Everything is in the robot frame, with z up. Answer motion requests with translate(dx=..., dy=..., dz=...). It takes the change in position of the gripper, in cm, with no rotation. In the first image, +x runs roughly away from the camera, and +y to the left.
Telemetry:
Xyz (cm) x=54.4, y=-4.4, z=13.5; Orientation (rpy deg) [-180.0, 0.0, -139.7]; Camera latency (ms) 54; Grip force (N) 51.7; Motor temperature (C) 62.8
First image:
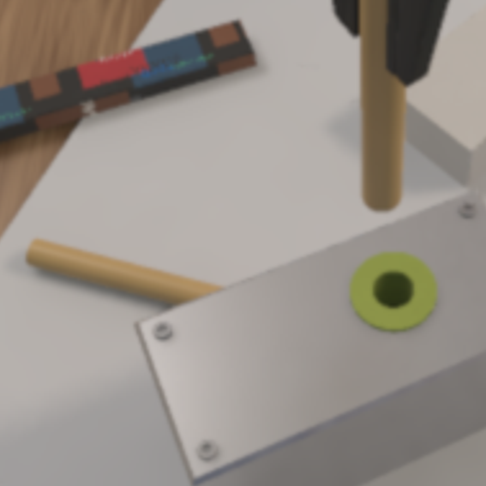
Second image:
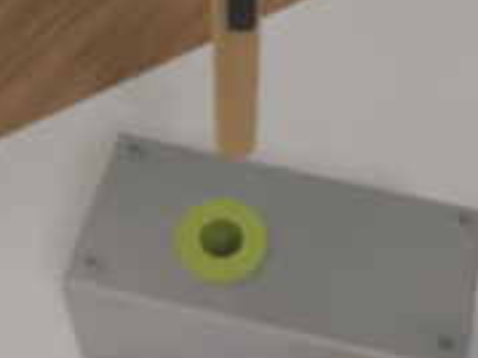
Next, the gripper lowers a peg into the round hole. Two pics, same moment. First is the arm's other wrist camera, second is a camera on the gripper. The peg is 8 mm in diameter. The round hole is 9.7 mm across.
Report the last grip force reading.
51.7 N
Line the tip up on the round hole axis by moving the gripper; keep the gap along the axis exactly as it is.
translate(dx=0.1, dy=-0.3, dz=0.0)
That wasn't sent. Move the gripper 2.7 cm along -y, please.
translate(dx=0.0, dy=-2.7, dz=0.0)
